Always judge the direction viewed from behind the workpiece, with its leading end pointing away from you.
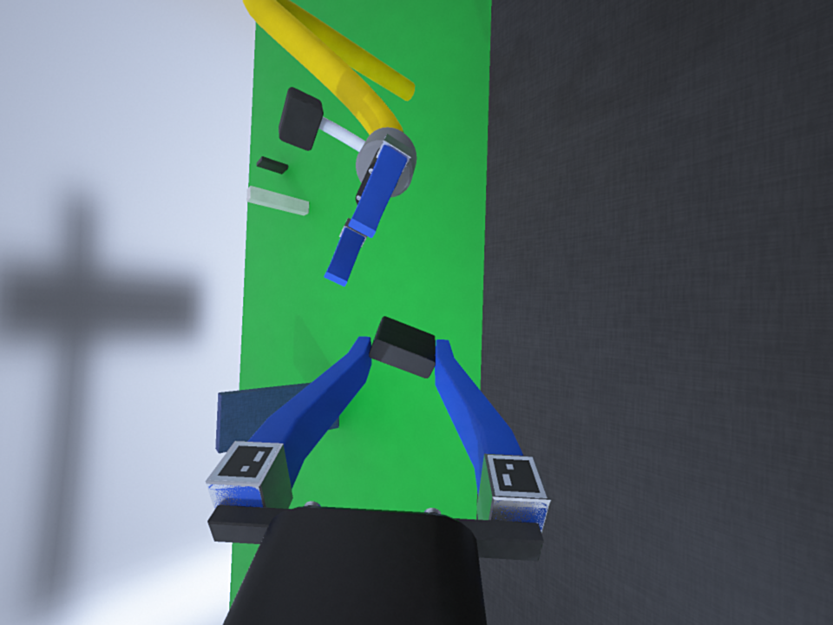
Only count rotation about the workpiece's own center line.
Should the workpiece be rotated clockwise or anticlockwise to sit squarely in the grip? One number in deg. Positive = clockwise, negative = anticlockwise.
-21.2

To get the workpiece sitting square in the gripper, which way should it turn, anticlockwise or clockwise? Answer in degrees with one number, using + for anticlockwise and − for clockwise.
21.2
